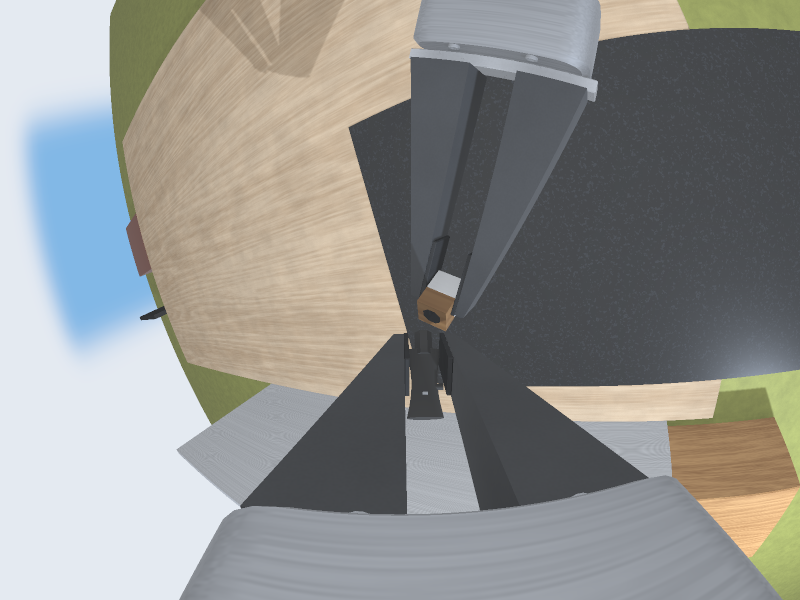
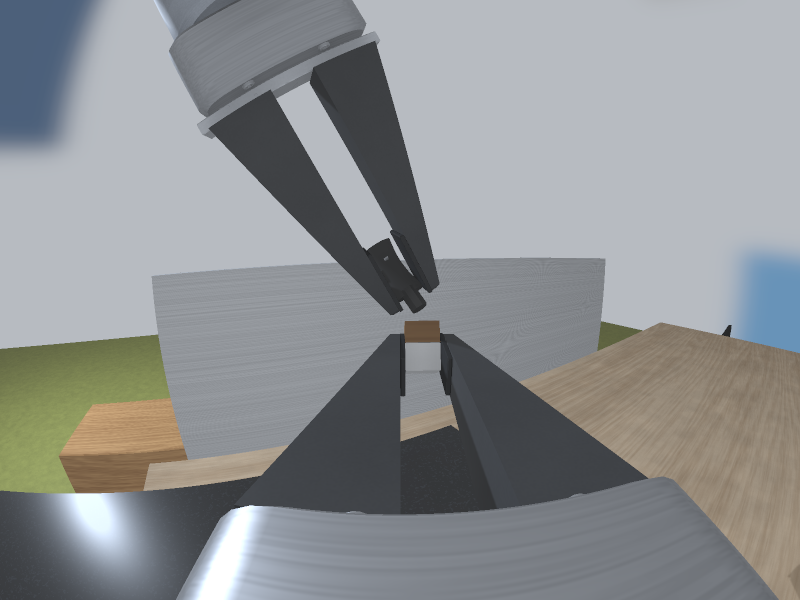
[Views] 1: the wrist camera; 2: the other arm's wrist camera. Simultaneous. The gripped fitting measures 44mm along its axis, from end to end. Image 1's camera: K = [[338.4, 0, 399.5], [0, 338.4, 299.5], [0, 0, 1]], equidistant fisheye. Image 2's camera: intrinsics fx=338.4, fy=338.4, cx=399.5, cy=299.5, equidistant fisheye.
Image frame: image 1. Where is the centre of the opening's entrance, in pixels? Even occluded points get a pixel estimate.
(431, 316)
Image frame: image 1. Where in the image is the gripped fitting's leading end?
(422, 333)
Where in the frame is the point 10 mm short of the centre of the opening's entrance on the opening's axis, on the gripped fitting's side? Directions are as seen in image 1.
(422, 331)
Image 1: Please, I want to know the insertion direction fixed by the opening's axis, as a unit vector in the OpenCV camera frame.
[0.53, -0.71, 0.47]
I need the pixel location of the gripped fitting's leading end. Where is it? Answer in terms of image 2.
(419, 308)
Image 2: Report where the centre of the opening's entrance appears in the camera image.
(420, 324)
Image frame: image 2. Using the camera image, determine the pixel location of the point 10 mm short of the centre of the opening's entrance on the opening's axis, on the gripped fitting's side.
(420, 305)
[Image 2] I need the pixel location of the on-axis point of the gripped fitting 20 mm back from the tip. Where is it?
(399, 279)
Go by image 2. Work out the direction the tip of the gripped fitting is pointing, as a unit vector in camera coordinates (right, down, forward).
[0.53, 0.79, -0.31]
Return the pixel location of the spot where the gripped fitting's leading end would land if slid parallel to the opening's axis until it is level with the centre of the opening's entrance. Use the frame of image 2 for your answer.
(420, 326)
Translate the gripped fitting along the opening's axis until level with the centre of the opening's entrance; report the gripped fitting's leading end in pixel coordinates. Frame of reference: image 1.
(431, 320)
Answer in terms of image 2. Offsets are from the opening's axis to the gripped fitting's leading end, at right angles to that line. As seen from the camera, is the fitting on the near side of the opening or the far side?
far
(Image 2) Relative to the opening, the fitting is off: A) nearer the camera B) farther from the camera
B
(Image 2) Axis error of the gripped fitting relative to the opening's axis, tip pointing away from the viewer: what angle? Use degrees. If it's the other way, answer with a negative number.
-2
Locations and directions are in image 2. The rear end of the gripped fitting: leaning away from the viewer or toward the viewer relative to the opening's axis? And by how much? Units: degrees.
Away, 2°
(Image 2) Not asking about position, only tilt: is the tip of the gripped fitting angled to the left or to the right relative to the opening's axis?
Right
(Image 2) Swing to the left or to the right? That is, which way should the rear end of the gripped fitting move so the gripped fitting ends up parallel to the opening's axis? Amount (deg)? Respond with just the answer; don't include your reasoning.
Right, 32°
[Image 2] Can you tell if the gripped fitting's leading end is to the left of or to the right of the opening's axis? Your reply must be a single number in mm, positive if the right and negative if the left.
-0.2
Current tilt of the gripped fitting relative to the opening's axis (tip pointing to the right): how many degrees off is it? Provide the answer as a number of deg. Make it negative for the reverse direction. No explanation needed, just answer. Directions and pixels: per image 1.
-31
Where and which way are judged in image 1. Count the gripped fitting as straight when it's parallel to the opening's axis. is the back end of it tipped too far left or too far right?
right
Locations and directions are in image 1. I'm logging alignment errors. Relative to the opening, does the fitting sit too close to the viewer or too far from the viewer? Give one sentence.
It sits too far from the viewer.
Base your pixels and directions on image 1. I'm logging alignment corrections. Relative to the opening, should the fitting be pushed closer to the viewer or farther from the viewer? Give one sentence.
It should be pushed closer to the viewer.
